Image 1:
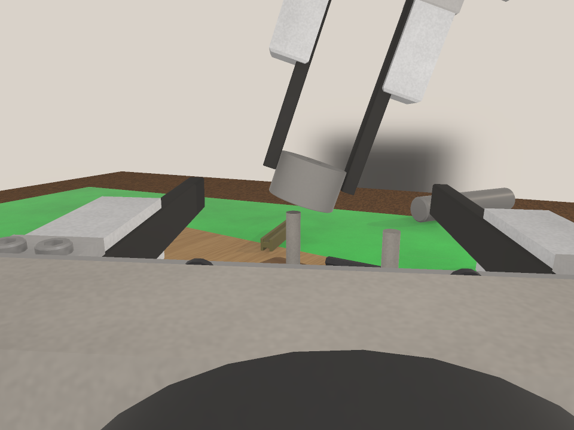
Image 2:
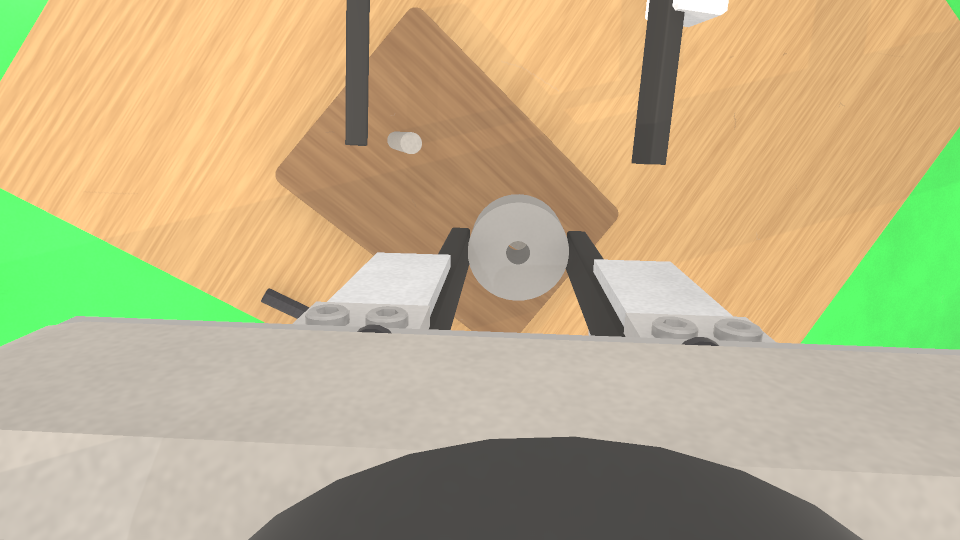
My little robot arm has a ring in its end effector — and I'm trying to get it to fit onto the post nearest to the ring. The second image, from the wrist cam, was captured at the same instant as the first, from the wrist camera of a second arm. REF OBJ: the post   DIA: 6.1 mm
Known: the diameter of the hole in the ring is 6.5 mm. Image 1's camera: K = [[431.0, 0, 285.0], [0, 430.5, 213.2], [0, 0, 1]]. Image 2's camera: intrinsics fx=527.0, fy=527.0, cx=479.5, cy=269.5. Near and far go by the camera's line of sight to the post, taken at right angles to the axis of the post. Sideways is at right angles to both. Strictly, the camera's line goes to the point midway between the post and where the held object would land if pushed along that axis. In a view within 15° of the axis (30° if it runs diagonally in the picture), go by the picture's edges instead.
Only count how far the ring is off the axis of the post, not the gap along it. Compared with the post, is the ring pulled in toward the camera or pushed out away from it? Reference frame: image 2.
Pulled in
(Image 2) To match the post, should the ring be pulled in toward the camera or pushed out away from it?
Pushed out
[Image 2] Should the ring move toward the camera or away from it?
away
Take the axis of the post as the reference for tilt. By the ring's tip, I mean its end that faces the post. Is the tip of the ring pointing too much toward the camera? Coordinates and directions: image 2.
No
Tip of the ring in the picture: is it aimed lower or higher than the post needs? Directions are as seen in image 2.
higher
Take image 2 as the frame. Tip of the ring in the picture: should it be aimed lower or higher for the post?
lower
